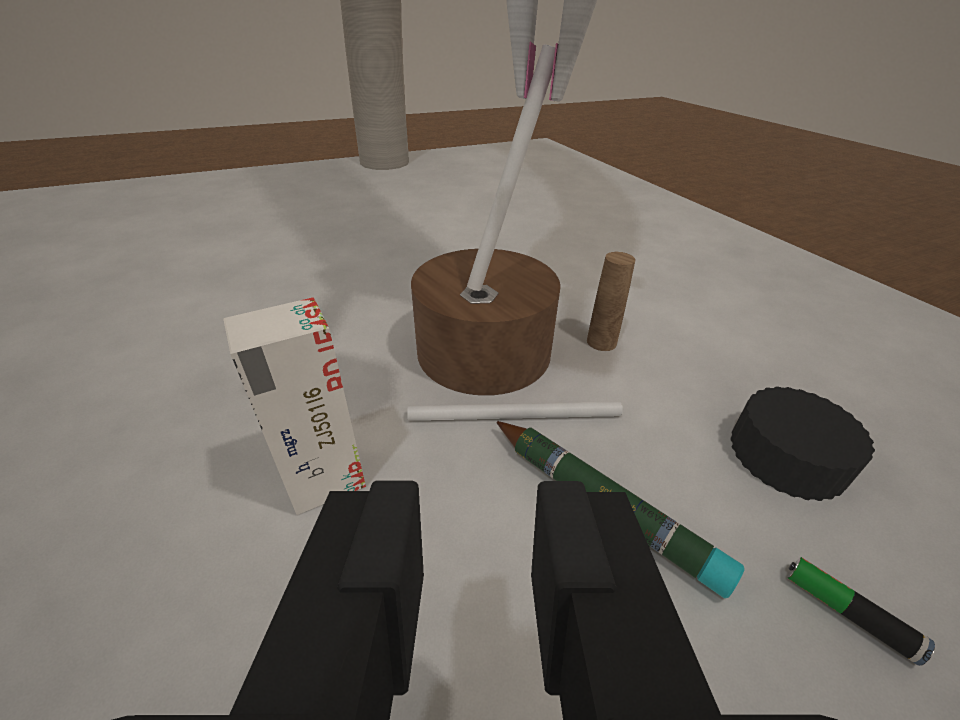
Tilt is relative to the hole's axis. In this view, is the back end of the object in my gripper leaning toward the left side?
No
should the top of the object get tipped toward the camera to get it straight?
yes
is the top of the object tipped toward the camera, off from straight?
no
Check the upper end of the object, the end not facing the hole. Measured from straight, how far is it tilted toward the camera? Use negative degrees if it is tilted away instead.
-11°
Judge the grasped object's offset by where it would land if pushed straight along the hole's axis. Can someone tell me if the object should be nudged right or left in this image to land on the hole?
It should be nudged right.
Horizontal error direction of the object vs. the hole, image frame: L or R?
L
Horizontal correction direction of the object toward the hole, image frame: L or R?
R
